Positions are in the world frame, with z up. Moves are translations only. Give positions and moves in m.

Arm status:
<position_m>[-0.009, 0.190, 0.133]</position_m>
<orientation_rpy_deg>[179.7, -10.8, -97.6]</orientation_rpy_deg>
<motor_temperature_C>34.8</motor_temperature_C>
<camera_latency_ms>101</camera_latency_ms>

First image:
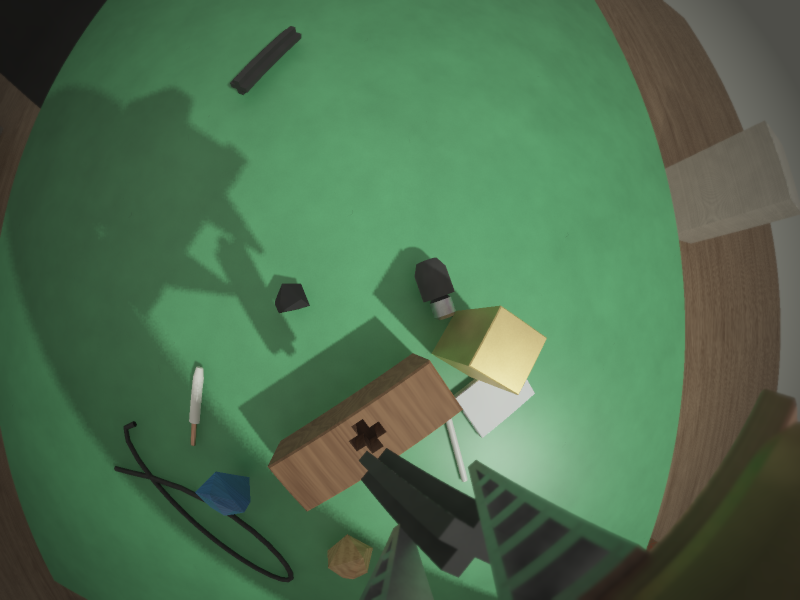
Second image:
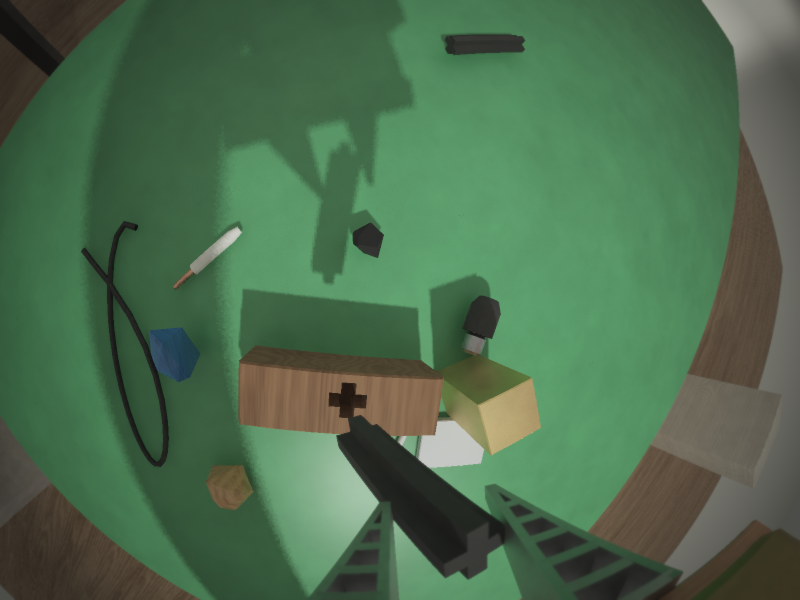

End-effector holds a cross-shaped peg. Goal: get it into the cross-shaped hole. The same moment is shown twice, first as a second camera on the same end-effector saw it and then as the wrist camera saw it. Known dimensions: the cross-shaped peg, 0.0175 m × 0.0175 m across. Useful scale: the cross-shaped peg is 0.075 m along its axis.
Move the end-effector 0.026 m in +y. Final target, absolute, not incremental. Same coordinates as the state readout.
[-0.009, 0.216, 0.133]
